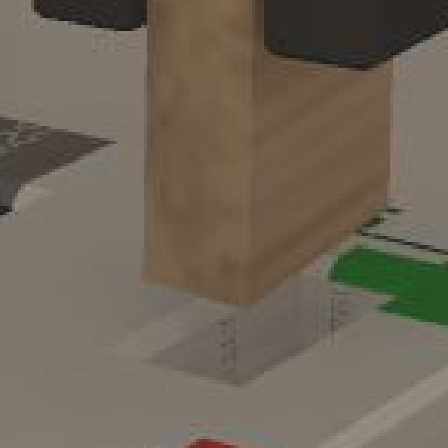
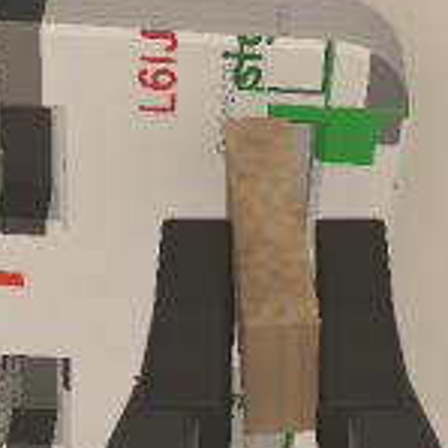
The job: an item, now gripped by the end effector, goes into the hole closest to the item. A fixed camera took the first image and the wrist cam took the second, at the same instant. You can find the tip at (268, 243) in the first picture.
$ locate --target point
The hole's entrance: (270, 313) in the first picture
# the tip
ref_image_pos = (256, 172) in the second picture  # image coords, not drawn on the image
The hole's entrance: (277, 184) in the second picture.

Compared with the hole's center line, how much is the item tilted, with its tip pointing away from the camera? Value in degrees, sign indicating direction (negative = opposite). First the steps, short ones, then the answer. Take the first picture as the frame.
If it were straight, the item would be seen about 69° from end-on
It's seen about 63° from end-on
Its tail end leans 69 - 63 = 6° towards the camera, so its tip points away from the camera
Answer: 6
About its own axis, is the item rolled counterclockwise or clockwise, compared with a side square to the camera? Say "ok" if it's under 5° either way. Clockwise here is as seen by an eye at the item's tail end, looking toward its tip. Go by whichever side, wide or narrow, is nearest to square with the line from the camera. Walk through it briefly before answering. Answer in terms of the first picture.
Across its tip, its midline runs from (218, 229) to (319, 257)
Square to the camera, that would run from (207, 244) to (329, 242)
So it's rolled about 34° clockwise
Answer: clockwise
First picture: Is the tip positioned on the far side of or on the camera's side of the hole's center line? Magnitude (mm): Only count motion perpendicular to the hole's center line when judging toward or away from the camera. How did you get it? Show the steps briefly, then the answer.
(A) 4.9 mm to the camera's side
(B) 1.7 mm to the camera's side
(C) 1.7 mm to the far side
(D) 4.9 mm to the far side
The first picture: tip at (268, 243), hole at (270, 313)
The second picture: tip at (256, 172), hole at (277, 184)
Let g be the gap along the axis, d the offset away from the first picture's camera, and s the offset to the right in the first picture
s ≈ 0.0 mm
In the first picture it looks 4.7 mm out along the axis: 0.92 g + 0.38 d = 4.7
In the second picture it looks -1.6 mm out along the axis: 0.57 g - 0.68 d - 0.46 s = -1.6
Solving: g = 3.1 mm, d = 4.9 mm
Answer: D
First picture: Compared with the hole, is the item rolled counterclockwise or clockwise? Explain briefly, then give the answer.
Across its tip, its midline runs from (218, 229) to (319, 257)
Matched to the hole, that would run from (221, 227) to (317, 259)
So it's rolled about 4° counterclockwise
Answer: counterclockwise
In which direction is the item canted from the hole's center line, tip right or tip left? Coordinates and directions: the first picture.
left
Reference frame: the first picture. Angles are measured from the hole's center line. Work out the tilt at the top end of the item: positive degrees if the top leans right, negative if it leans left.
+2°
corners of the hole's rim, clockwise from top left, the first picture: (129, 348), (299, 256), (403, 280), (237, 375)
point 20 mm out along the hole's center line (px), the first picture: (265, 28)
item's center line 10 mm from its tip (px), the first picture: (272, 108)
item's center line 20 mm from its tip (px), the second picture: (268, 271)
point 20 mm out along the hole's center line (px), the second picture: (278, 276)
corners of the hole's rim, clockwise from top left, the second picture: (248, 125), (316, 129), (305, 240), (240, 236)
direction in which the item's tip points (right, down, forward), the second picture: [-0.08, -0.65, 0.75]
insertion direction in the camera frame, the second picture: [0.00, -0.61, 0.79]
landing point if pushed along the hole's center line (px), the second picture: (256, 159)
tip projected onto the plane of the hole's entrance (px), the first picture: (269, 285)
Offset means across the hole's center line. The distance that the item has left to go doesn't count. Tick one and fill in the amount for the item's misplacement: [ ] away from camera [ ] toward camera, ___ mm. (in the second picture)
Toward camera, 4.0 mm
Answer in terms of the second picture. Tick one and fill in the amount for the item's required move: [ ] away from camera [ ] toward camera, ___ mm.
Away from camera, 4.0 mm
